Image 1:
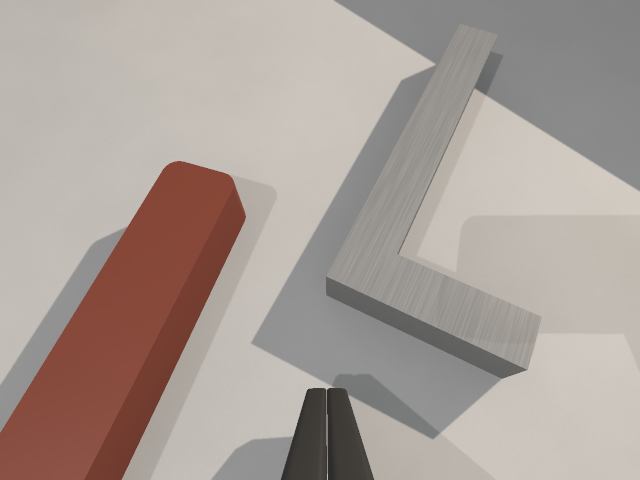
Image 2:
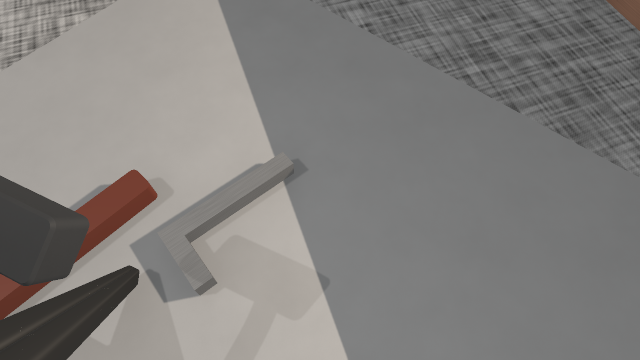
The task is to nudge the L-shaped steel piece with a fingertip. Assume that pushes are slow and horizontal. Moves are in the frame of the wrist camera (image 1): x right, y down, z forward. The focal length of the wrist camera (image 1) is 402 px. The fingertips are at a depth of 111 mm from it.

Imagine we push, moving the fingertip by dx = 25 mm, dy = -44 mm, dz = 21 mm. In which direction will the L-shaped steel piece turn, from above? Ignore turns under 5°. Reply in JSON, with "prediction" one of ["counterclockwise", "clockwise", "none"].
{"prediction": "none"}
